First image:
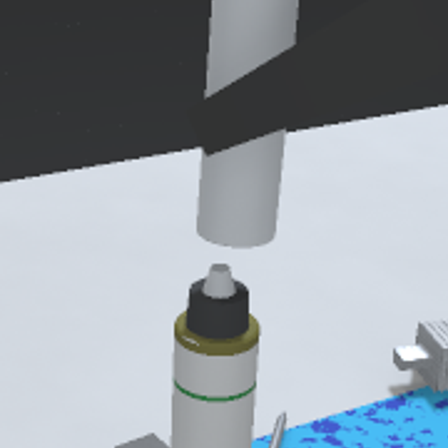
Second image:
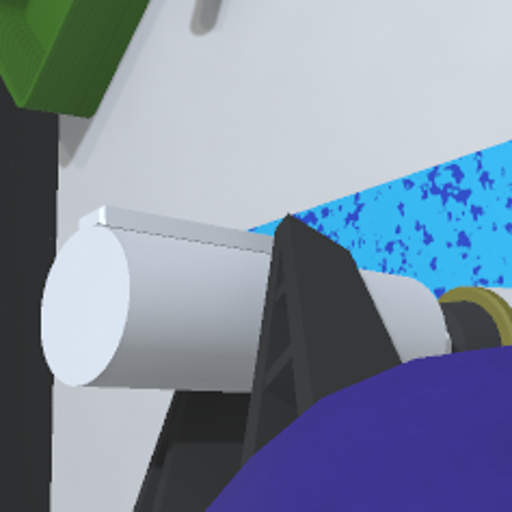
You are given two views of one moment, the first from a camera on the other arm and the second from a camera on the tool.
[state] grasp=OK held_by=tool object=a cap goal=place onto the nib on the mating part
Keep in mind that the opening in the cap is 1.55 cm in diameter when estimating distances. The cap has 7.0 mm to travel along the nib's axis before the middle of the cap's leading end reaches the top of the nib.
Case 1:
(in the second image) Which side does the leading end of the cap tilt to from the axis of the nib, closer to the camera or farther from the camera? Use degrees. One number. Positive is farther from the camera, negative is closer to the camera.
3
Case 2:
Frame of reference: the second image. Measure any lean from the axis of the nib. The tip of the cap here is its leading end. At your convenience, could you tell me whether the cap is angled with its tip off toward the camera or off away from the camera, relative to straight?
Away
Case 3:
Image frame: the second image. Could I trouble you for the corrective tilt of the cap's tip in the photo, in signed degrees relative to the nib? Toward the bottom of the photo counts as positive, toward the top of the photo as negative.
-3°
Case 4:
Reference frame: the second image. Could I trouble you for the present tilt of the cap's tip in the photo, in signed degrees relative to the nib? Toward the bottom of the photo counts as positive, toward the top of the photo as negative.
+3°
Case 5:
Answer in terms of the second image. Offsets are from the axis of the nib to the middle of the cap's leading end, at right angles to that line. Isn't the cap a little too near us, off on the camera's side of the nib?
Yes
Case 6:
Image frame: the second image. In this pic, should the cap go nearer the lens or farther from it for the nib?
Farther
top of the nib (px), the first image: (220, 267)
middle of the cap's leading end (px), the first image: (235, 233)
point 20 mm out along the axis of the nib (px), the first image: (224, 183)
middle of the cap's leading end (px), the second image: (400, 335)
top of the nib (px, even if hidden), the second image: (410, 346)
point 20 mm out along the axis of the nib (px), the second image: (320, 347)
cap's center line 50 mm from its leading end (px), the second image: (137, 309)
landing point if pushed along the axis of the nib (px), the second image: (430, 335)
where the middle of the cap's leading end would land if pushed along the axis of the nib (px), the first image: (234, 261)
